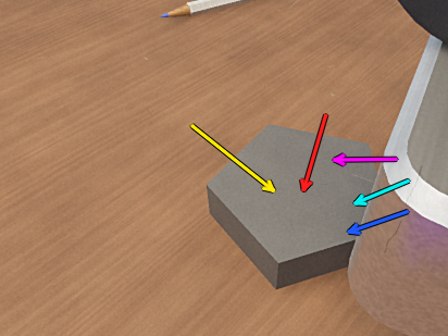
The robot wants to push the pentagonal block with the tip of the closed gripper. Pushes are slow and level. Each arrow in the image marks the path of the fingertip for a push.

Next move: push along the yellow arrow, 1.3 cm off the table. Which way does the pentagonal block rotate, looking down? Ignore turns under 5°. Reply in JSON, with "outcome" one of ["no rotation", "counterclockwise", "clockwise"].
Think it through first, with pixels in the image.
The push goes from (192, 126) to (273, 190).
In the image, it goes mostly right.
The center of mass is at (300, 198). Projected to the push's height, it's at (301, 194).
The push's line passes below the center of mass.
Pushing right, below the center of mass, turns it counterclockwise.
Answer: {"outcome": "counterclockwise"}
